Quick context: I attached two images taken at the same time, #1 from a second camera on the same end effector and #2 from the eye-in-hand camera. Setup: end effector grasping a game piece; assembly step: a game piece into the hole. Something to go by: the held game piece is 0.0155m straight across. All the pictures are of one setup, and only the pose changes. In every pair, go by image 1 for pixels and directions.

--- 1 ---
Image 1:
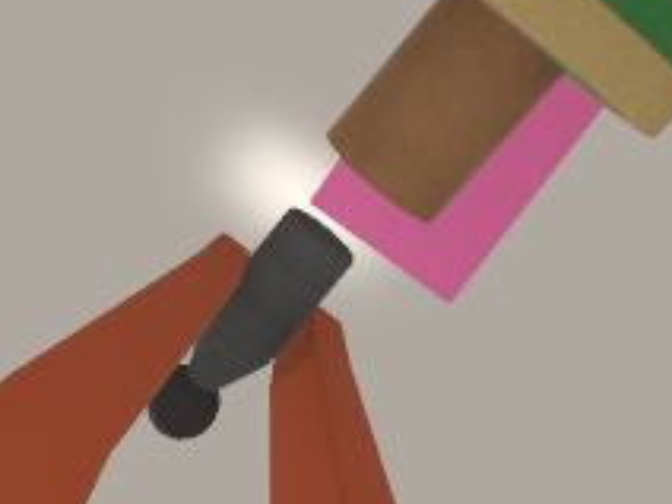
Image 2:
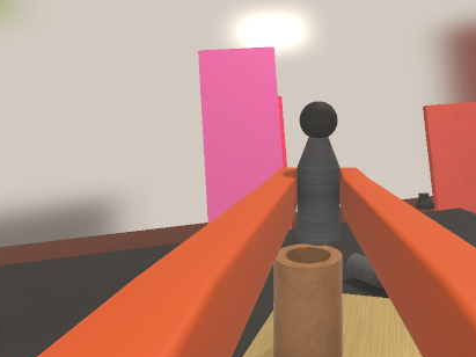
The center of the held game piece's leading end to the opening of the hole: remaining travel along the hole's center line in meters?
0.0119 m

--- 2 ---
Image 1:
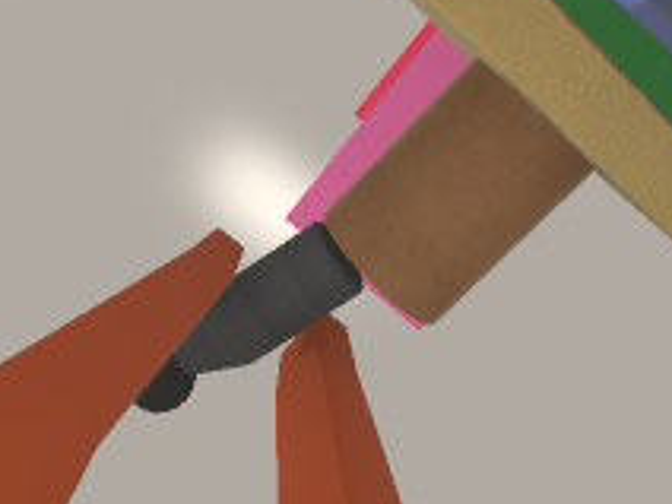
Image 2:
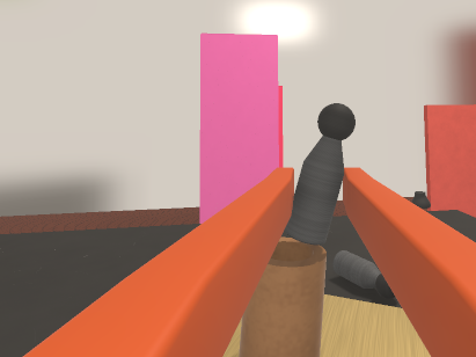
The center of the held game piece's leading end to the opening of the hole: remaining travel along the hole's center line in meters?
0.0041 m

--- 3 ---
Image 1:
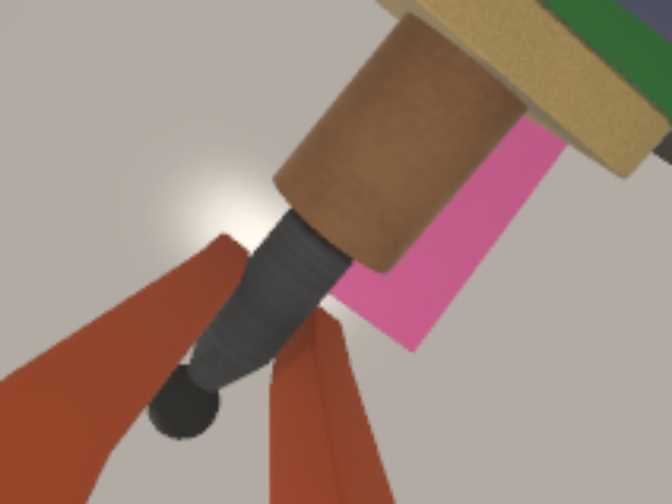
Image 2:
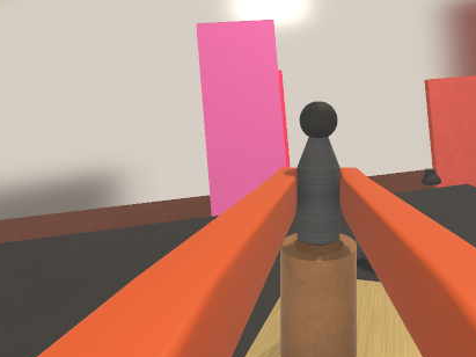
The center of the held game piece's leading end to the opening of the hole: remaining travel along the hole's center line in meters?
0.0024 m

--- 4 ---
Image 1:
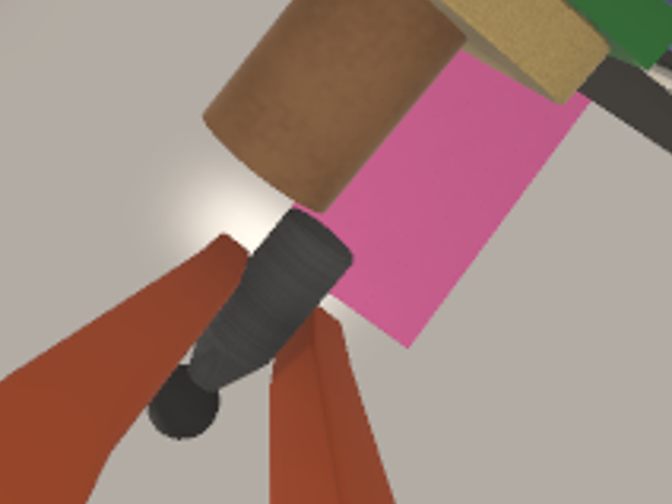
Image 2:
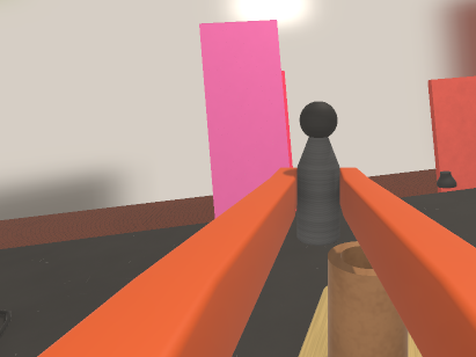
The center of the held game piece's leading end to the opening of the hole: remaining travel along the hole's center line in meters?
0.0046 m

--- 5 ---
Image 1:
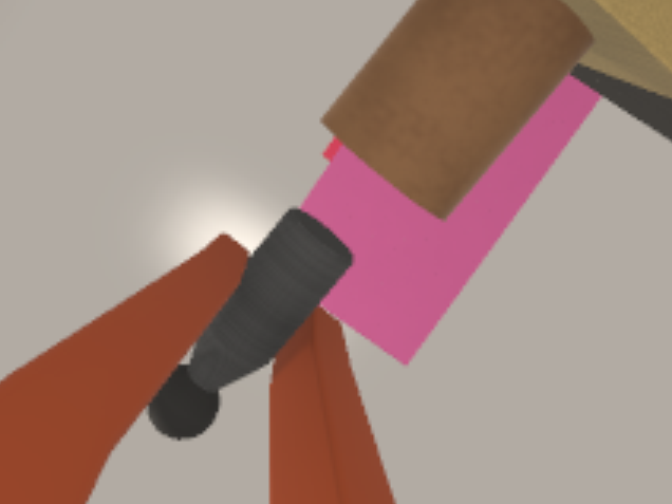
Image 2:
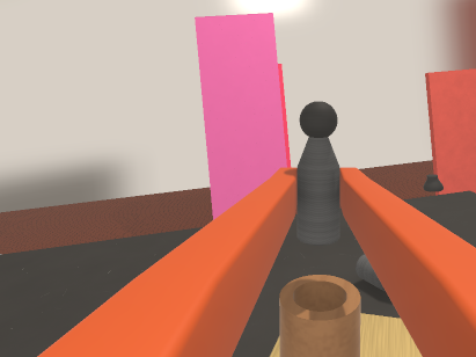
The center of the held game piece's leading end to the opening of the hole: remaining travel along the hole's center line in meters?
0.0166 m

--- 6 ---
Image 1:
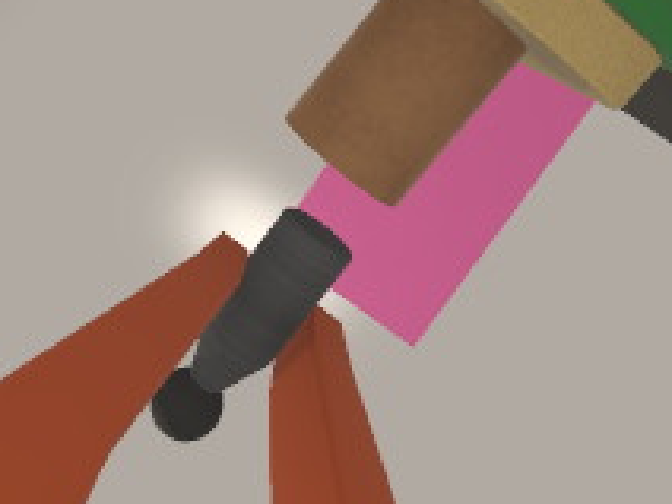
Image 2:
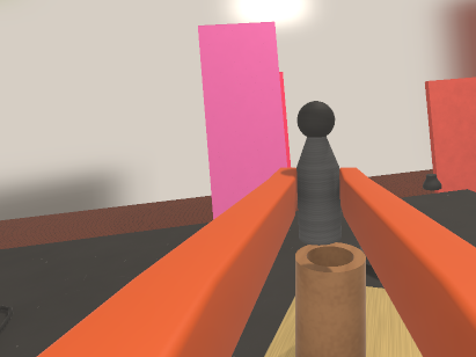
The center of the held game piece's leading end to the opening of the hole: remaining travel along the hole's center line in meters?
0.0112 m
